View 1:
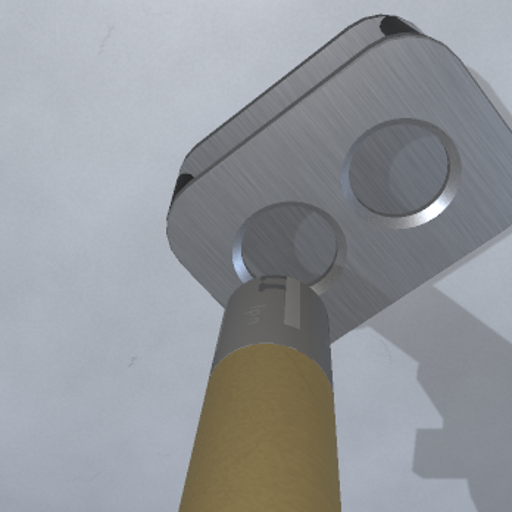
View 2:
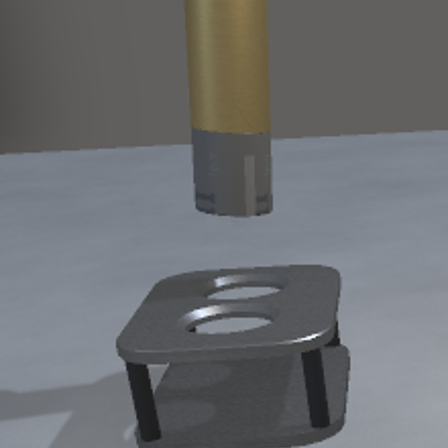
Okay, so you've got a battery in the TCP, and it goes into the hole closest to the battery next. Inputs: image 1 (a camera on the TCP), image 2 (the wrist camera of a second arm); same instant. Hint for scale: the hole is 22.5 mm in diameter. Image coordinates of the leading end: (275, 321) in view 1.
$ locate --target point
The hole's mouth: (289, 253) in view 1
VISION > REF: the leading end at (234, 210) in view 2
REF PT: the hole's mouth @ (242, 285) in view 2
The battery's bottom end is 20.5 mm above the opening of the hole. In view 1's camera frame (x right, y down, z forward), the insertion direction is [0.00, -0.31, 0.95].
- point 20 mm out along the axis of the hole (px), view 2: (231, 215)
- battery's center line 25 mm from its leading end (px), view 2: (230, 117)
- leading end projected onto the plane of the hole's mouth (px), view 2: (245, 281)
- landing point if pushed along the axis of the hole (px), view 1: (271, 265)
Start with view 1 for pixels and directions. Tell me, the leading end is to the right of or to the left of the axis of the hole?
left
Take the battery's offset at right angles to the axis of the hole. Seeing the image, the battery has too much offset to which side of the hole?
The left
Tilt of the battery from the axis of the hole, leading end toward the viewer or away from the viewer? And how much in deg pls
4 degrees away
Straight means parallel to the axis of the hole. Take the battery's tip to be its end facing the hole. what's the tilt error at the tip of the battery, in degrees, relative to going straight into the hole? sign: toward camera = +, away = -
-4°
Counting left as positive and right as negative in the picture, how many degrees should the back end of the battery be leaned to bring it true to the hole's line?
-5°
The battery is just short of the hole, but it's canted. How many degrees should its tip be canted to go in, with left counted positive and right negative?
+5°
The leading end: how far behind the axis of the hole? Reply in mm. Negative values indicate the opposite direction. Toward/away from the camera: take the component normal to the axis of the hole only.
2.7
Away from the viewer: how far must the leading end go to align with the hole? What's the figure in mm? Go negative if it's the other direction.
-2.7
